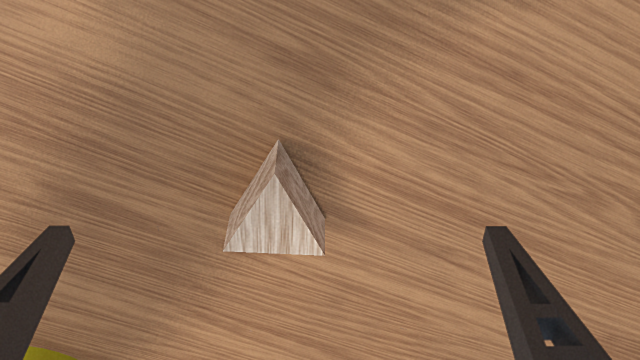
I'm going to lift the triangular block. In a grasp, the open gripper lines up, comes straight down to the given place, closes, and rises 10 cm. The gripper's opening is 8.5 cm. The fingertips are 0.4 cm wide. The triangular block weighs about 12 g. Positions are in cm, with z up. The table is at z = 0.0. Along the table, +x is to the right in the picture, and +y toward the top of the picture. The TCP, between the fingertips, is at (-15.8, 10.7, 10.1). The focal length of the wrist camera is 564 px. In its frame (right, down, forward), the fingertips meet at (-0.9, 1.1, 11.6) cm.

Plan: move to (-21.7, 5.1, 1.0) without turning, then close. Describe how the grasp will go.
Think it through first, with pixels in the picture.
Open fingertips: (44, 172) and (259, 172)
Their height above the table: 1.0 cm
Way in: a finger hits the triangular block at (267, 187).
Answer: A finger hits the triangular block on the way in.

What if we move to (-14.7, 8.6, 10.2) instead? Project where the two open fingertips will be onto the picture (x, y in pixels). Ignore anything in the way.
(147, 302) and (521, 303)

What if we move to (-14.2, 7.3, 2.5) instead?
(220, 151) and (464, 151)

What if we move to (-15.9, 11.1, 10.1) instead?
(63, 218) and (484, 219)
